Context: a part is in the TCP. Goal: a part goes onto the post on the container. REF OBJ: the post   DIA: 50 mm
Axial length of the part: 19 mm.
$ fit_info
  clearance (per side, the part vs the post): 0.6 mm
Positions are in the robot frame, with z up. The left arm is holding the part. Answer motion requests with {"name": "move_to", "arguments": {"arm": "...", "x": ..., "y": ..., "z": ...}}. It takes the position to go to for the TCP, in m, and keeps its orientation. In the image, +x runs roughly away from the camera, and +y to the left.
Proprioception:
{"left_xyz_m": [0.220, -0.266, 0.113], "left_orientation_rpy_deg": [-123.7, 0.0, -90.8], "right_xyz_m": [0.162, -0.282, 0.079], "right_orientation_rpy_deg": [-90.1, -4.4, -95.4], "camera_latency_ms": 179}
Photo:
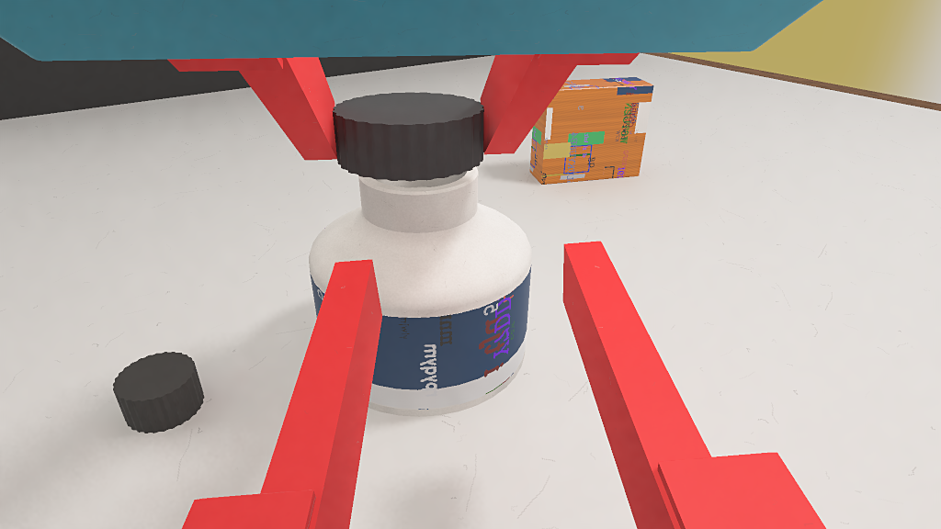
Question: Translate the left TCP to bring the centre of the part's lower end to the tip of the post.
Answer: {"name": "move_to", "arguments": {"arm": "left", "x": 0.235, "y": -0.269, "z": 0.102}}

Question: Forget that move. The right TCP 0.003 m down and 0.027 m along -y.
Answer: {"name": "move_to", "arguments": {"arm": "right", "x": 0.162, "y": -0.309, "z": 0.076}}
